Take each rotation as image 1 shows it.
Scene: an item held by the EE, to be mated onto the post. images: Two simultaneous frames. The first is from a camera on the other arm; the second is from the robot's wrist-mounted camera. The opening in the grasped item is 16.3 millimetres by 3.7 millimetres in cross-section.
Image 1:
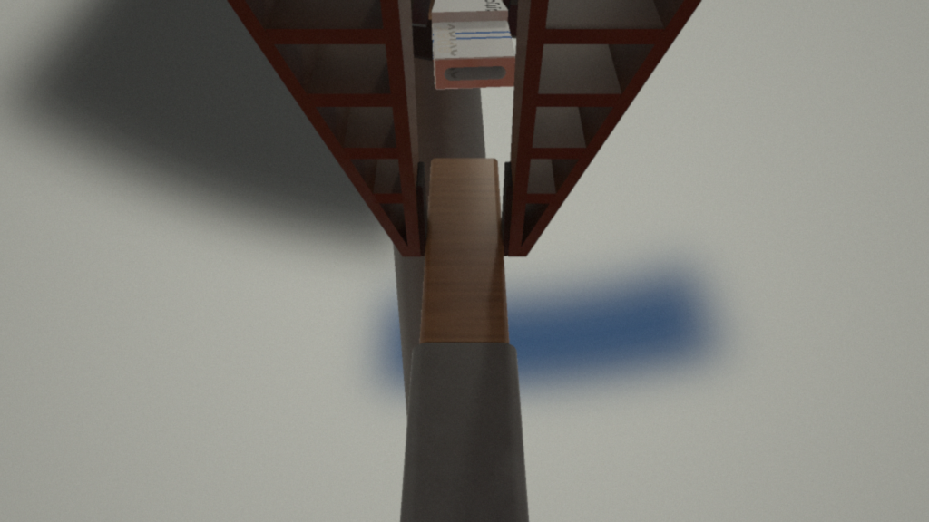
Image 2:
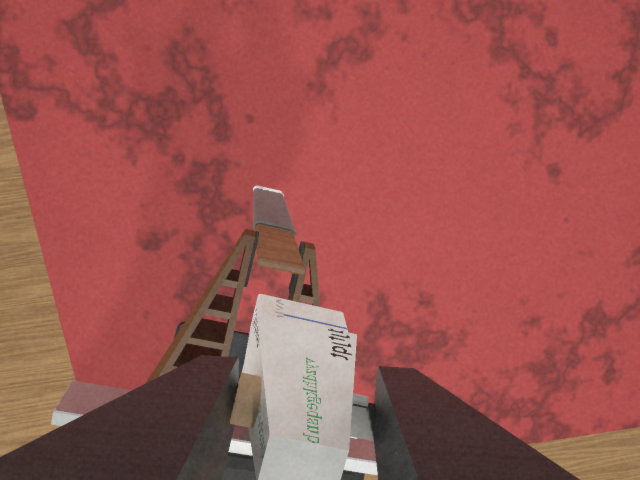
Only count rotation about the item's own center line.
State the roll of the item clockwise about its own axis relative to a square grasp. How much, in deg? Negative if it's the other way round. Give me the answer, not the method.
-11
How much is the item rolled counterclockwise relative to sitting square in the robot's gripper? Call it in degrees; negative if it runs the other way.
11
